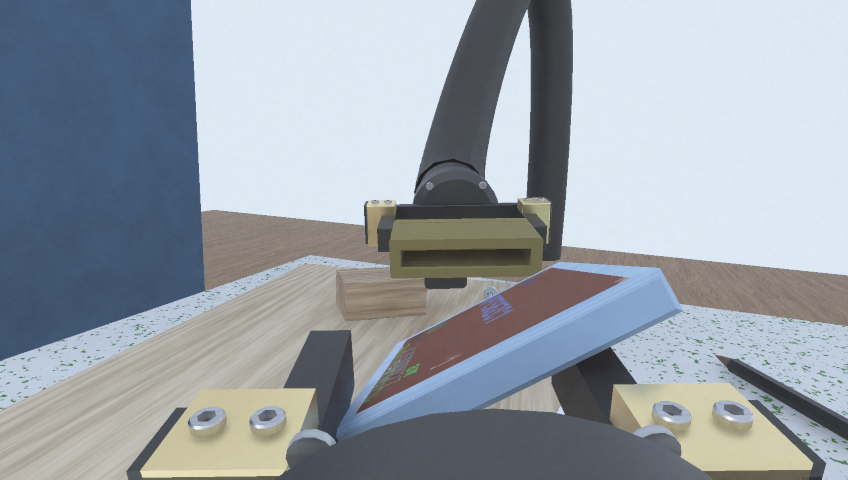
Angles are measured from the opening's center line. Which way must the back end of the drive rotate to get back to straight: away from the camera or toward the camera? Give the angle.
Away from the camera, 19°
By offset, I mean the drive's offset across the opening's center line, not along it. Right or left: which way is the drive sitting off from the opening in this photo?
right
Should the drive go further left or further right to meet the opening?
left
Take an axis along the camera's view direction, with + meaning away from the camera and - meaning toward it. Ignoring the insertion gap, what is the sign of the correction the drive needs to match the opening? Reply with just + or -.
+
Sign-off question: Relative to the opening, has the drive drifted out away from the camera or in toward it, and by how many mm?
In toward the camera, 4.0 mm
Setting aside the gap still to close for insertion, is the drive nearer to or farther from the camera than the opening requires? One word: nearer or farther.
nearer
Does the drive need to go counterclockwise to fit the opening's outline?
No
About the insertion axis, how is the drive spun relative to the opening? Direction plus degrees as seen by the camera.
CCW 27°
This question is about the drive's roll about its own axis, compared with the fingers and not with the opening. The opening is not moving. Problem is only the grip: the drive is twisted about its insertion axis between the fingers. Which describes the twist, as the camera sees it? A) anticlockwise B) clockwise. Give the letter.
A
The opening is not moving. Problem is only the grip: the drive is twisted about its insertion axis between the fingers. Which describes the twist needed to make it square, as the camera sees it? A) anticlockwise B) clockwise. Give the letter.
B
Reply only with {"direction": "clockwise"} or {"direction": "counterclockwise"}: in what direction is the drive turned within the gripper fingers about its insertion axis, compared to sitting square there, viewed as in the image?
{"direction": "counterclockwise"}
